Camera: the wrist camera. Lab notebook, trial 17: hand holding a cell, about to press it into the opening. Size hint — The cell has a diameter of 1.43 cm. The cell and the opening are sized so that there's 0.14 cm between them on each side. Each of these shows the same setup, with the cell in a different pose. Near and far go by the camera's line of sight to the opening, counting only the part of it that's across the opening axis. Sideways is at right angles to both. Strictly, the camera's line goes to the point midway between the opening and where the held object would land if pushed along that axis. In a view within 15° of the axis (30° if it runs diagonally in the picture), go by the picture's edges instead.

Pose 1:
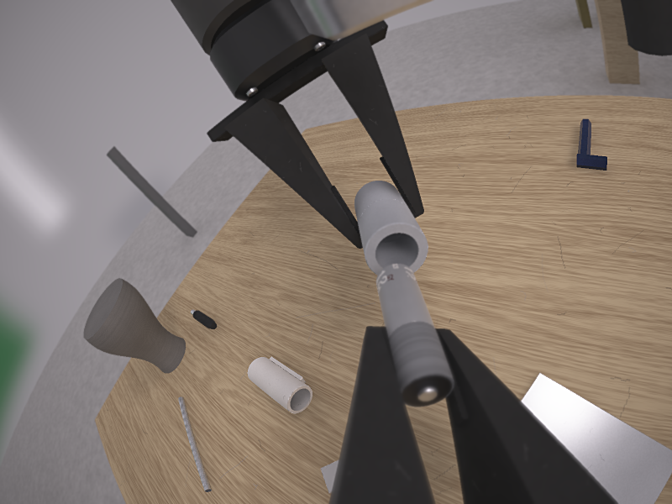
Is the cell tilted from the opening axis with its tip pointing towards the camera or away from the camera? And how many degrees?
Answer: Away, 0.3°
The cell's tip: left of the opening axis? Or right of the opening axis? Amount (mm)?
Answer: Left, 4.0 mm
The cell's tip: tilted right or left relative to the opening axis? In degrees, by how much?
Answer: Right, 0.3°
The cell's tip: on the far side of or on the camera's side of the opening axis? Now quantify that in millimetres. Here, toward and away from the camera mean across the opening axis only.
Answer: Far side, 4.0 mm

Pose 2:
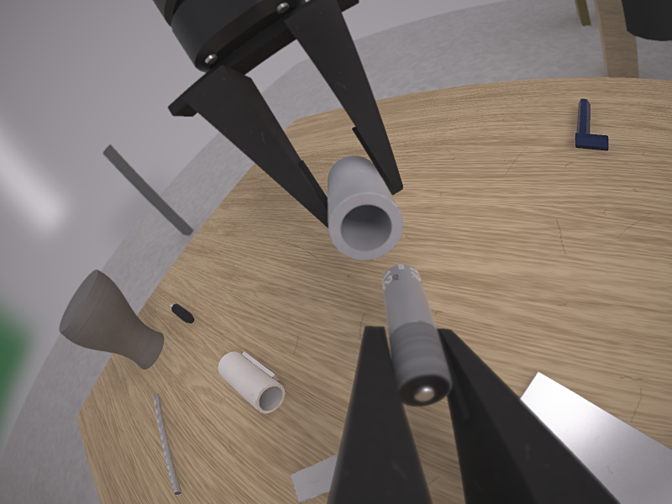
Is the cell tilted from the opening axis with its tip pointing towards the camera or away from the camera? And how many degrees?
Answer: Away, 2.0°
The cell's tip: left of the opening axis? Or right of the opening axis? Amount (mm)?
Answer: Right, 6.1 mm
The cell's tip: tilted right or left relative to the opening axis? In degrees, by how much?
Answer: Right, 3.5°
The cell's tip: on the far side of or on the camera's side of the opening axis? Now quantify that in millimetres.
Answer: Far side, 24.1 mm

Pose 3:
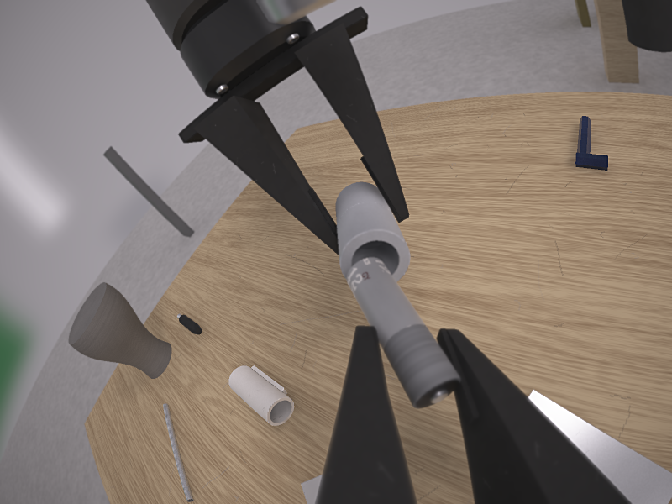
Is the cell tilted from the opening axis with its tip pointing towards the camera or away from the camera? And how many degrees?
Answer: Towards, 13.0°
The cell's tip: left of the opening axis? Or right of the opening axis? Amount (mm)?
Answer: Left, 4.3 mm
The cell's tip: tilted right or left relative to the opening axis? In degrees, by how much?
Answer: Left, 14.6°
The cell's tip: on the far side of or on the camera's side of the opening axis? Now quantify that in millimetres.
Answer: Far side, 2.0 mm

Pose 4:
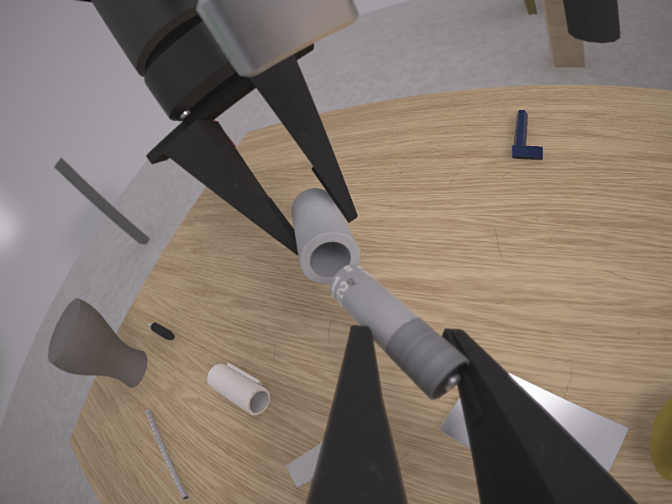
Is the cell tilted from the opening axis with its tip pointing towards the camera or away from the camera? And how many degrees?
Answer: Towards, 8.6°
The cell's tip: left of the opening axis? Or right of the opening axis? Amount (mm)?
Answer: Right, 3.1 mm
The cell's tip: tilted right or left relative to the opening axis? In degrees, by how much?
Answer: Left, 19.5°
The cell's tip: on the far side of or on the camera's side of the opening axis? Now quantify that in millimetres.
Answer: Camera's side, 4.0 mm

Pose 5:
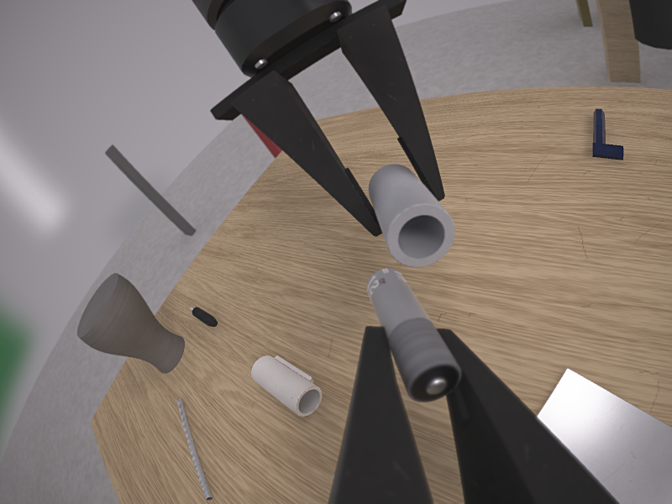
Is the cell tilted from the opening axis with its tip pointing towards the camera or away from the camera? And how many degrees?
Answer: Away, 2.9°
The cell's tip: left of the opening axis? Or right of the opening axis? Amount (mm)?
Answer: Left, 18.4 mm
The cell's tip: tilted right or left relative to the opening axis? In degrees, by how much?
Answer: Left, 7.3°
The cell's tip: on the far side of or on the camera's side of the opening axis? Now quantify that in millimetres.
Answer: Far side, 12.0 mm

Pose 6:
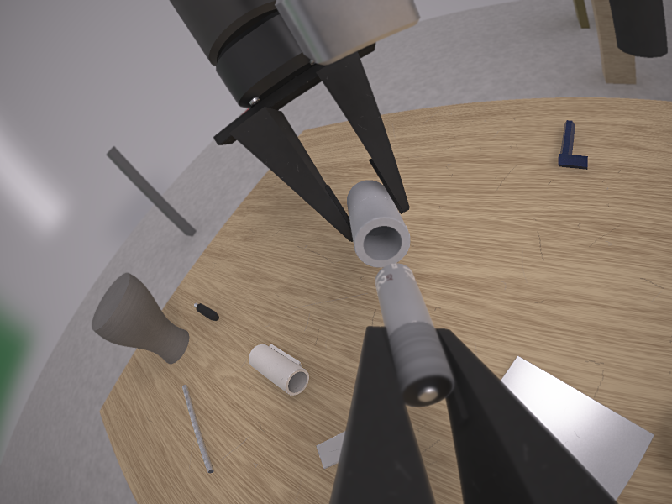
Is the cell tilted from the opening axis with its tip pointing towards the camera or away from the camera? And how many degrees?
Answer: 0.0°
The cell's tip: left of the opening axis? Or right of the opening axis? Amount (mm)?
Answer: 0.0 mm
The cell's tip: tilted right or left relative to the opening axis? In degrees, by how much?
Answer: 0.0°
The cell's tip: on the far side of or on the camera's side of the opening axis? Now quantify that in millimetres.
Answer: 0.0 mm
